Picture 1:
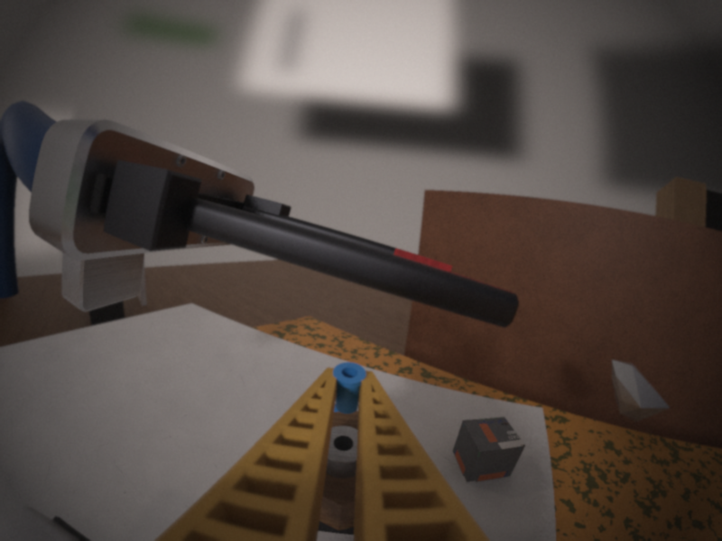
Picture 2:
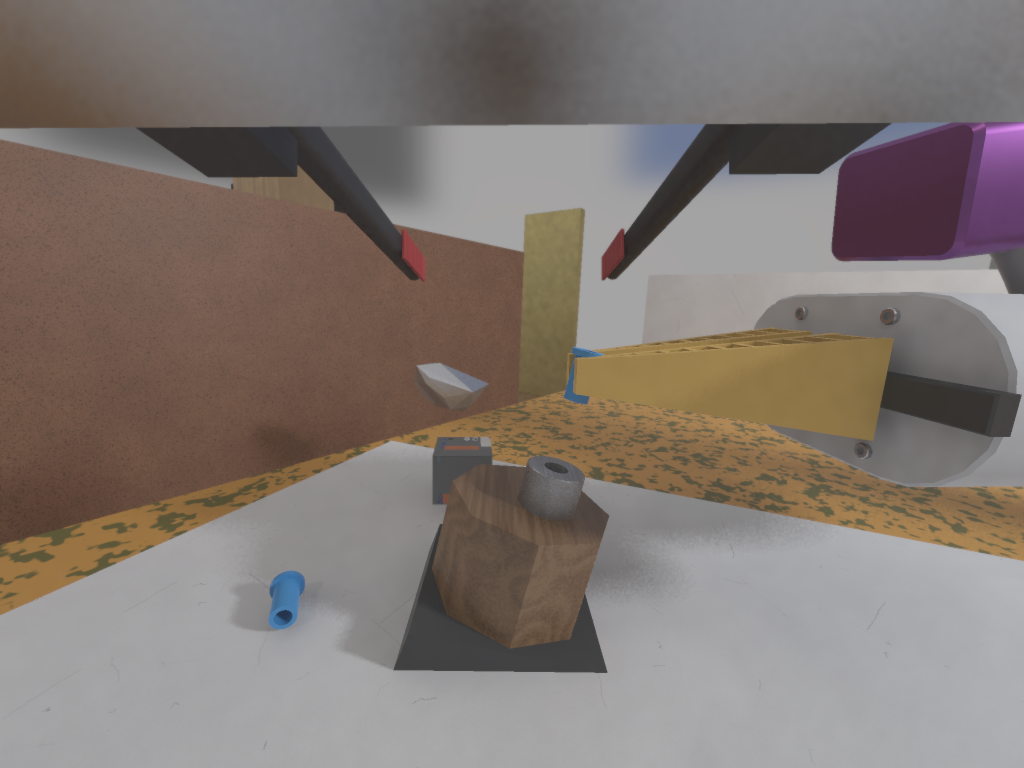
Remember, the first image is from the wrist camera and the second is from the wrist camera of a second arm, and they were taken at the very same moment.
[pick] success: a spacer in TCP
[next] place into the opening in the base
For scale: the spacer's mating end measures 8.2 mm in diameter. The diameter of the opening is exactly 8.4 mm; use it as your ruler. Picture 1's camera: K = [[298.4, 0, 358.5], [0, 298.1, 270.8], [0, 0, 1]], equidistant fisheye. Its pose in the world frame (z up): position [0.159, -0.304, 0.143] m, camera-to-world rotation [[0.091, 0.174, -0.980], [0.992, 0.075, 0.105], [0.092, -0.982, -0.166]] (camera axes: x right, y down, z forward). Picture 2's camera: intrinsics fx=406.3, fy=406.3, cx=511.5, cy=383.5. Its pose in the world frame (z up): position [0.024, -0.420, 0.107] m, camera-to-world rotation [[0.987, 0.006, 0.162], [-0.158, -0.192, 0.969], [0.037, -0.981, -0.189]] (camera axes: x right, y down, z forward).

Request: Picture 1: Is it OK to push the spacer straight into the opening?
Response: Yes. It's lined up and straight, so slide it straight in.
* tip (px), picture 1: [346, 405]
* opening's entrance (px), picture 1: [343, 443]
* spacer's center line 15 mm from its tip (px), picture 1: [349, 376]
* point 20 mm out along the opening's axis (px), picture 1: [346, 413]
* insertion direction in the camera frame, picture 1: [-0.08, 0.93, 0.36]
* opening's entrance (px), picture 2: [556, 467]
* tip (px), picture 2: [575, 400]
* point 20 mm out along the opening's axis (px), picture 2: [572, 412]
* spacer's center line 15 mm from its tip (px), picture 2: [588, 356]
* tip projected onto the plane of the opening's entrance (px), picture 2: [556, 467]
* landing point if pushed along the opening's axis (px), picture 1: [343, 443]

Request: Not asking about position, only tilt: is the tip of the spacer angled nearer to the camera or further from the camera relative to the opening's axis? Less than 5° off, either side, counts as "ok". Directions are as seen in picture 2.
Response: ok
